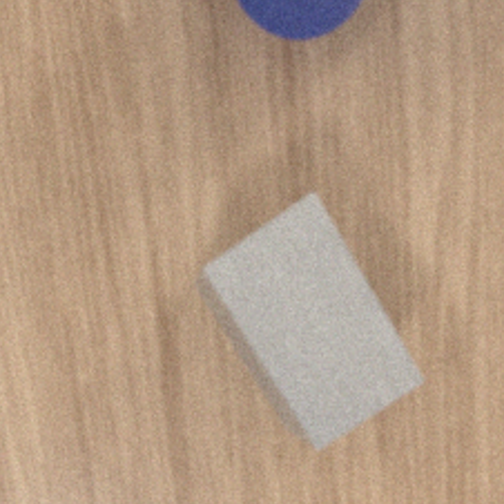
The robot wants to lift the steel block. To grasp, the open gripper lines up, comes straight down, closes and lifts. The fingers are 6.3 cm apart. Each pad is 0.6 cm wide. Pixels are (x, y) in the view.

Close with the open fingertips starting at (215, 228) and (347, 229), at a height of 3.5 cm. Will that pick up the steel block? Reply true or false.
false
